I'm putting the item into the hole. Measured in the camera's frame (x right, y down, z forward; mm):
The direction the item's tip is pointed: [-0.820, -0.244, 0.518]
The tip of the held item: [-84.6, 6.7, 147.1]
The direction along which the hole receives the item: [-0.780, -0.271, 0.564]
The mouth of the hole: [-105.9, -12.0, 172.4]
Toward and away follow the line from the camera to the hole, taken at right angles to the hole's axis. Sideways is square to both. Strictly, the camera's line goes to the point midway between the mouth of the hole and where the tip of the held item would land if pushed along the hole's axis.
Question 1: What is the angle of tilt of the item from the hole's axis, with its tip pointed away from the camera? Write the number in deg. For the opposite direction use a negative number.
-2
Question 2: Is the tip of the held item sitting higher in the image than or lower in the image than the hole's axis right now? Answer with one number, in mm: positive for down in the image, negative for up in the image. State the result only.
12
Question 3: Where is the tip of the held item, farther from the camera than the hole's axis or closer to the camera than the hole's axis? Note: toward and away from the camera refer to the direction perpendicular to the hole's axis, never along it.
closer
